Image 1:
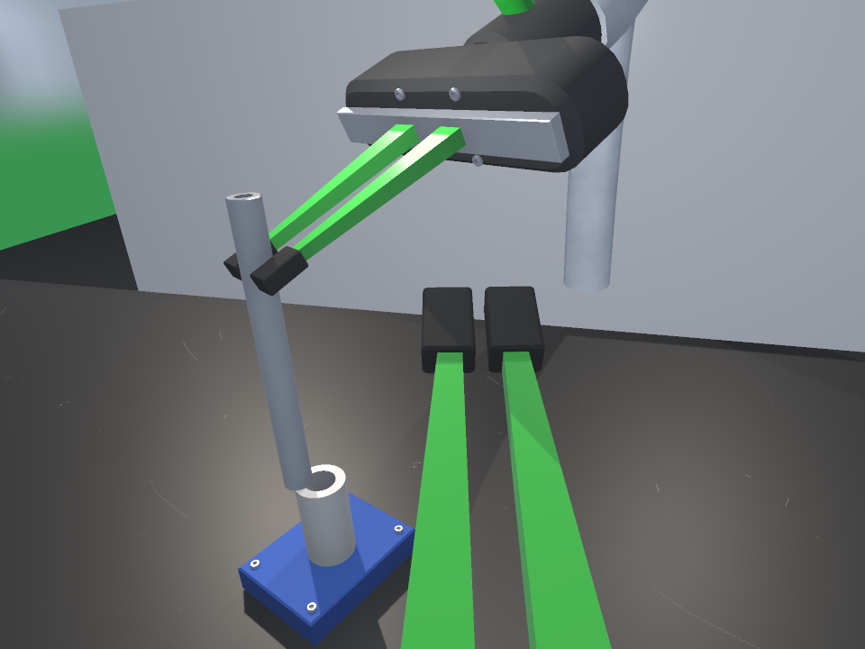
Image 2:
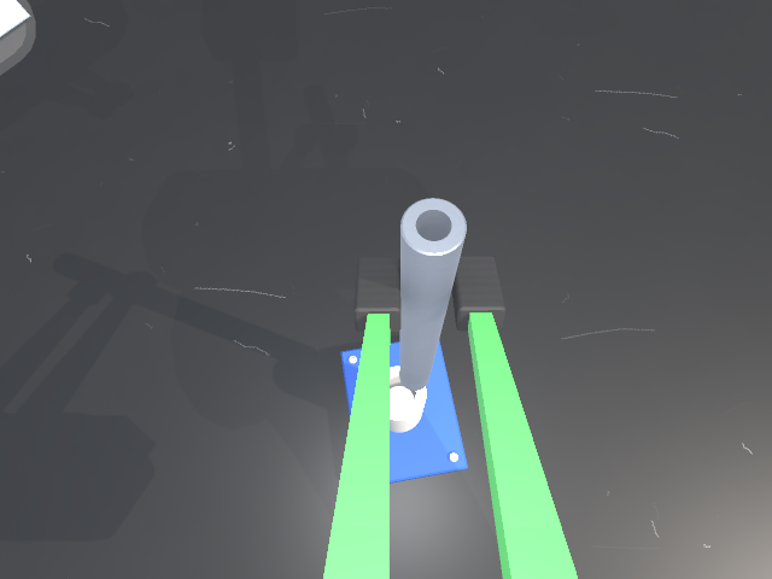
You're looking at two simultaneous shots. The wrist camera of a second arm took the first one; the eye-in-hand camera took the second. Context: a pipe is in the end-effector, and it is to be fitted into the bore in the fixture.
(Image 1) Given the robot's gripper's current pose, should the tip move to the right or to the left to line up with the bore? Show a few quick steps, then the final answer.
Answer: Tip at [298, 481], bore at [319, 480]
Gap along the axis ≈ 0.1 mm
Pushed straight in, it lands at [298, 481]
Its miss has a component of 21.1 px to the left
Scale that way ≈ 2.44 px/mm
Offset = 21.1 / 2.44 = 8.6 mm
Answer: right
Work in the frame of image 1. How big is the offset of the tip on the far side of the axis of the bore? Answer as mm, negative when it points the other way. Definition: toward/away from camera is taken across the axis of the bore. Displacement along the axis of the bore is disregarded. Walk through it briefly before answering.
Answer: Tip at [298, 481], bore at [319, 480]
Gap along the axis ≈ 0.1 mm
Pushed straight in, it lands at [298, 481]
Its miss has a component of 4.3 px further from the camera
Scale that way ≈ 1.47 px/mm
Offset = 4.3 / 1.47 = 2.9 mm
Answer: 2.9
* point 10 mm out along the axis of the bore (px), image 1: [316, 461]
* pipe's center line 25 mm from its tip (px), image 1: [289, 432]
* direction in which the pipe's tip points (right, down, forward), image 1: [0.06, 0.91, 0.41]
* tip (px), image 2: [414, 375]
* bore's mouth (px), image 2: [399, 392]
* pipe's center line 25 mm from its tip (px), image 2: [416, 360]
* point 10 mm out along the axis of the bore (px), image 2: [399, 387]
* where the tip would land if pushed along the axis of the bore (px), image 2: [414, 375]
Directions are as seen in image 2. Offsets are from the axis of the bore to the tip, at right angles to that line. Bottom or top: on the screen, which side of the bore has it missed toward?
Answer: top
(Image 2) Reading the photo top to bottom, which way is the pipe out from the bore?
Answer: Toward the top
